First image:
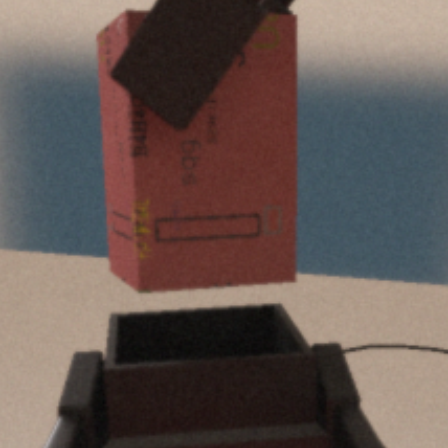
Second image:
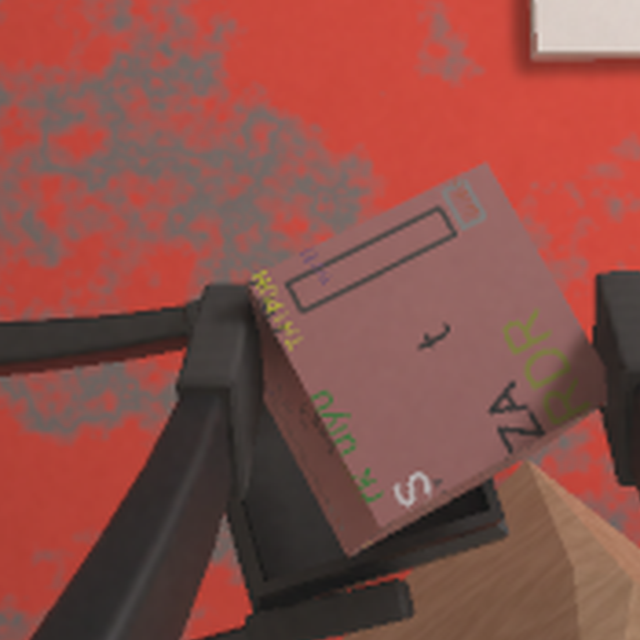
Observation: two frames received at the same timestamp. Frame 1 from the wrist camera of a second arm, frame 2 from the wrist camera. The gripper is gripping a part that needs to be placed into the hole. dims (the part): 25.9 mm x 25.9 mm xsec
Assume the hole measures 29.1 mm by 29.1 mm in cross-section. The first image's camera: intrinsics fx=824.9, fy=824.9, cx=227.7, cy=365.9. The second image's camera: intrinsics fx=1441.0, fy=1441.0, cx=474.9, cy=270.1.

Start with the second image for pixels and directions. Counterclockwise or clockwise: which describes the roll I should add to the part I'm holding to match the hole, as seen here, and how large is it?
Clockwise, 12°.
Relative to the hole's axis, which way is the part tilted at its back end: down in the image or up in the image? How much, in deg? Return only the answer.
0 deg
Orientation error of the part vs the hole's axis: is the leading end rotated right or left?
left
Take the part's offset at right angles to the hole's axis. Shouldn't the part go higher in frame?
No
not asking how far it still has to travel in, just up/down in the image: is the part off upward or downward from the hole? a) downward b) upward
b
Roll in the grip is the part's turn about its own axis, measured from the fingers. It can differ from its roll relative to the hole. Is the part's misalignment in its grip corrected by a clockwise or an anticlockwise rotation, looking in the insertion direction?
Clockwise
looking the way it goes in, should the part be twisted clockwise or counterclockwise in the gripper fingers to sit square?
clockwise
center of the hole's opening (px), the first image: (202, 332)
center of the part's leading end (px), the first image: (197, 276)
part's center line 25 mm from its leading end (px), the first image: (193, 125)
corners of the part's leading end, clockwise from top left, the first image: (109, 271), (244, 262), (296, 282), (139, 293)
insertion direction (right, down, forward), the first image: [0.04, 0.95, 0.32]
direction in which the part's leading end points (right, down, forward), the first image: [0.02, 0.97, 0.25]
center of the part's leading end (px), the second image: (391, 408)
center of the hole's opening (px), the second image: (345, 433)
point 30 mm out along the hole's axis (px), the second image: (344, 390)
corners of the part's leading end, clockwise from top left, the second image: (244, 364), (433, 268), (536, 452), (347, 557)
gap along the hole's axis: 8.3 mm
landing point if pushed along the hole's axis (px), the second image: (390, 419)
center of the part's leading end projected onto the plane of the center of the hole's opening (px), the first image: (200, 322)
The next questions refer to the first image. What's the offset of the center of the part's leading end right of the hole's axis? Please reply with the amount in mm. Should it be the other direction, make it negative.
-0.4
